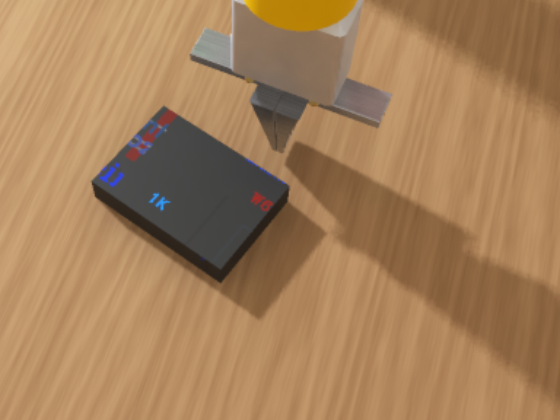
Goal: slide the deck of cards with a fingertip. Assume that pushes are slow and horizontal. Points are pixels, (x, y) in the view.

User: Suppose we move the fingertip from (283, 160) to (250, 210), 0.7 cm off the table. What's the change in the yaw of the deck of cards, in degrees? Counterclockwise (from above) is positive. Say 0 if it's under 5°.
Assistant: -28
